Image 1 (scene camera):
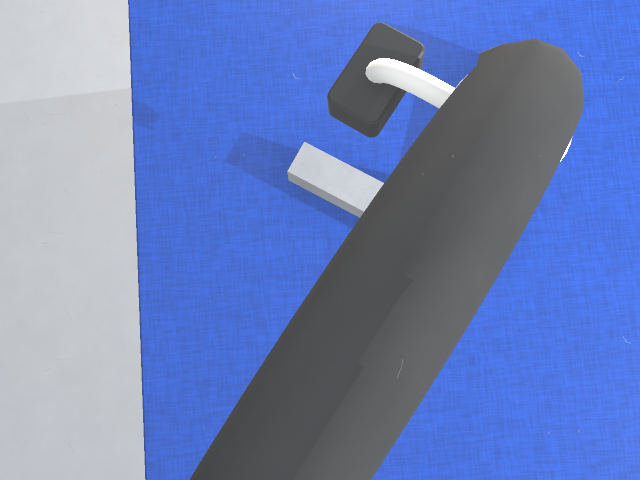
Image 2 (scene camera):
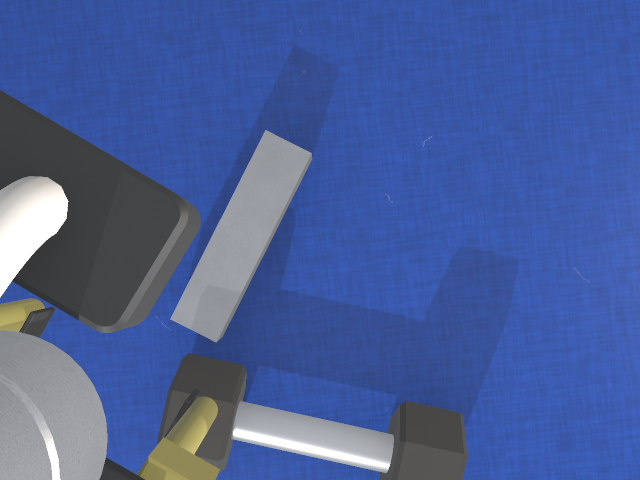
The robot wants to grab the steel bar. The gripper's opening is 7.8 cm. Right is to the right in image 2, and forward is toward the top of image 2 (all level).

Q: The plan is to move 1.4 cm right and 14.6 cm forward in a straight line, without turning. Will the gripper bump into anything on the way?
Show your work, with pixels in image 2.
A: Path of the gripper's tip: [114, 368] to [142, 68]
Height above the table: 13.4 cm to 13.4 cm
Nothing is in the way.
Answer: No
